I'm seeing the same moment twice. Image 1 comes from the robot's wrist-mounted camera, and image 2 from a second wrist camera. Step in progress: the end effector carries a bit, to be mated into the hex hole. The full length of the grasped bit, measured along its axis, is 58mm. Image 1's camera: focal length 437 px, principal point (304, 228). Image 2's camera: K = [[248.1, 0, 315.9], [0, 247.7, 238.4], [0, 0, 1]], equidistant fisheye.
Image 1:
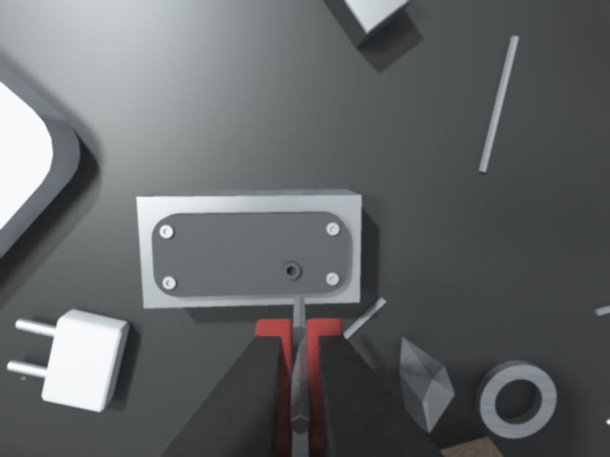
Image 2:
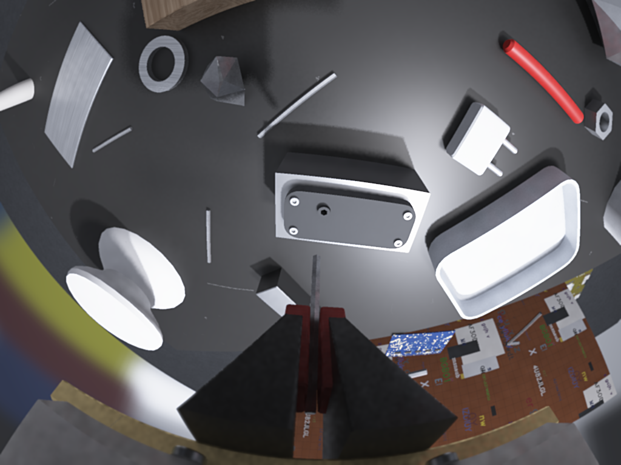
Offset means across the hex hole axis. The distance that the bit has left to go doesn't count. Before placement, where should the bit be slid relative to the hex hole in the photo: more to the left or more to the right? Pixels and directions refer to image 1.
It should be slid more to the left.
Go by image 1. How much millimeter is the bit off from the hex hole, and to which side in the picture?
1 mm to the right
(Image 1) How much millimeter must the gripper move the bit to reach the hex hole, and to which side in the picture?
1 mm to the left
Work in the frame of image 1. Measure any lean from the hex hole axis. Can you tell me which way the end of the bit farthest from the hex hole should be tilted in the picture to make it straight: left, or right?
Right
